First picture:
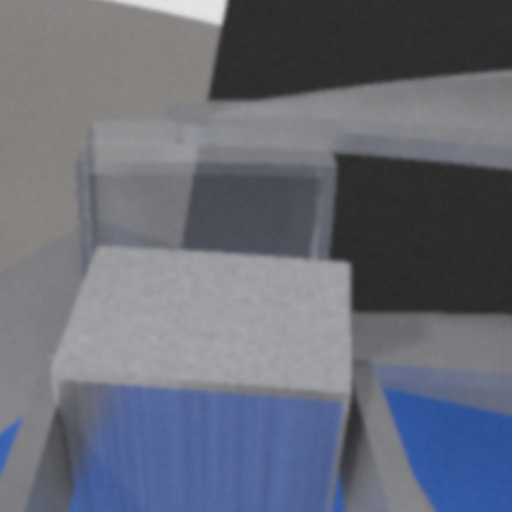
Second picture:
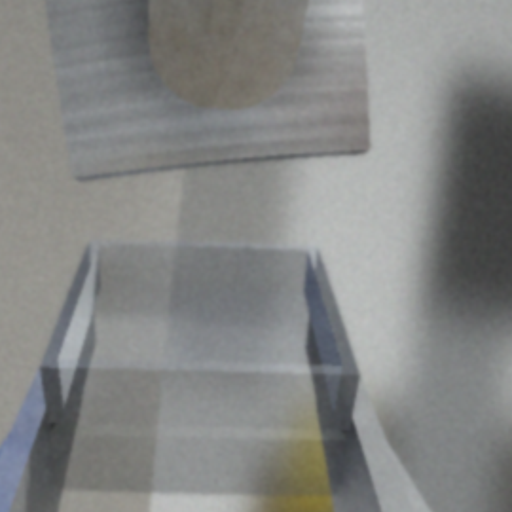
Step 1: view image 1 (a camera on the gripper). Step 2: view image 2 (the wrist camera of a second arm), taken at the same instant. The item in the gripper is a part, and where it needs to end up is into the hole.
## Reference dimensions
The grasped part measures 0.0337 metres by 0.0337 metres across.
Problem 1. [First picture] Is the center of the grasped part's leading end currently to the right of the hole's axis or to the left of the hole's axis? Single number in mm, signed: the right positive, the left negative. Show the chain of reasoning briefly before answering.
Leading end at (221, 346), hole at (204, 277)
Gap along the axis ≈ 24.8 mm
Pushed straight in, it lands at (220, 268)
Its miss has a component of 16.0 px to the right
Scale that way ≈ 5.89 px/mm
Offset = 16.0 / 5.89 = 2.7 mm
Final answer: 2.7
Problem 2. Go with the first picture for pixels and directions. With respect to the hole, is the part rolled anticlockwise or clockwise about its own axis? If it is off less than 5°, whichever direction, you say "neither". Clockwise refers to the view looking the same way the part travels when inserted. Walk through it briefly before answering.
Across its leading end, its midline runs from (112, 338) to (331, 355)
Matched to the hole, that would run from (112, 338) to (331, 355)
So it's rolled about 0°
Final answer: neither
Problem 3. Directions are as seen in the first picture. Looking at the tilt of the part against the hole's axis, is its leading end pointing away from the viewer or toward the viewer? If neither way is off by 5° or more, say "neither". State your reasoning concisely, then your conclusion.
If it were straight, the part would be seen about 32° from end-on
It's seen about 41° from end-on
Its back end leans 41 - 32 = 9° away from the viewer, so its leading end points toward the viewer
Final answer: toward
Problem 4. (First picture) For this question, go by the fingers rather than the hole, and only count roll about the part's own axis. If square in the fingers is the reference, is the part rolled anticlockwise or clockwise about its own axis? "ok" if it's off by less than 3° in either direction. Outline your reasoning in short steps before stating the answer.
Across its leading end, its midline runs from (112, 338) to (331, 355)
Square in the fingers, that would run from (112, 337) to (331, 355)
So it's rolled about 0°
Final answer: ok
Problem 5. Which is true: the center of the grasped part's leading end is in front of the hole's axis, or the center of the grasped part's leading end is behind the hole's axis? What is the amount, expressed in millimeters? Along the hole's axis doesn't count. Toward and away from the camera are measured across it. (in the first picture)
1.8 mm in front
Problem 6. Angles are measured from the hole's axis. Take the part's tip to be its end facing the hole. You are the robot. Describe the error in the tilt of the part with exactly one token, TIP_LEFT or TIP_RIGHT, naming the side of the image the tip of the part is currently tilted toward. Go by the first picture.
TIP_RIGHT
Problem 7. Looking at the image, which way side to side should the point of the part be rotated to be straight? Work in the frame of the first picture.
Left
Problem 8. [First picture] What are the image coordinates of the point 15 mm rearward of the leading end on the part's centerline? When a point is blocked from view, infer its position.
(209, 418)
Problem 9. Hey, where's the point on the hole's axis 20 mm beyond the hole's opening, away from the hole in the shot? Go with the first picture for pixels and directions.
(202, 339)
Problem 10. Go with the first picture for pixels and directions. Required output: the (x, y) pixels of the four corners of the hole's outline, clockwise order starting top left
(88, 174), (323, 177), (306, 370), (100, 368)
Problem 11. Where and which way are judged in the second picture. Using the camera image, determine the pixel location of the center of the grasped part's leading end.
(220, 143)
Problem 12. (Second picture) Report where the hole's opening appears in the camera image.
(202, 294)
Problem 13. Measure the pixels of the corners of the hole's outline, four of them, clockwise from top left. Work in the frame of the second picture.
(98, 244), (308, 250), (342, 365), (57, 358)
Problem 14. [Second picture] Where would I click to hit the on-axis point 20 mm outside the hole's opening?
(205, 170)
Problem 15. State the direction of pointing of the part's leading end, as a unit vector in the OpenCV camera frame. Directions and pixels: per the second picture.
[0.10, 0.86, 0.51]
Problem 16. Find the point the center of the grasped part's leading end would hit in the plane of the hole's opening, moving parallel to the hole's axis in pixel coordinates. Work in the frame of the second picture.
(213, 303)
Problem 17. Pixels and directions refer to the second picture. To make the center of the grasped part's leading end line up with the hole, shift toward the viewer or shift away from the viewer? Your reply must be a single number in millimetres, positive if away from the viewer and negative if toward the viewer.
2.7
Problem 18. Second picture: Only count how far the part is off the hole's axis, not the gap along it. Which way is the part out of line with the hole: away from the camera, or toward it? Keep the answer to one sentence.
It is out of line toward the camera.
